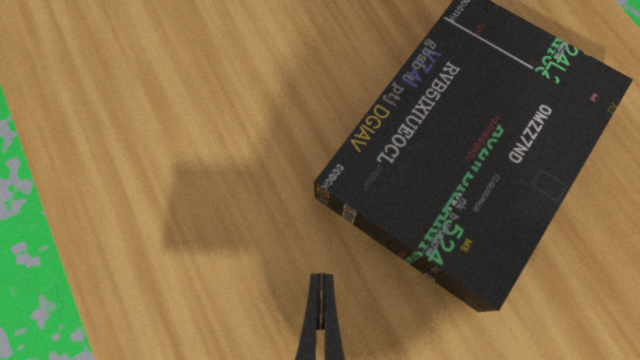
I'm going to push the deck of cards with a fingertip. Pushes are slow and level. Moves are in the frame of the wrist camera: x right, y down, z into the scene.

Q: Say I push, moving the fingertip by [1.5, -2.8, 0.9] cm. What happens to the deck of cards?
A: It slides, and turns clockwise by about 5° (seen from above).
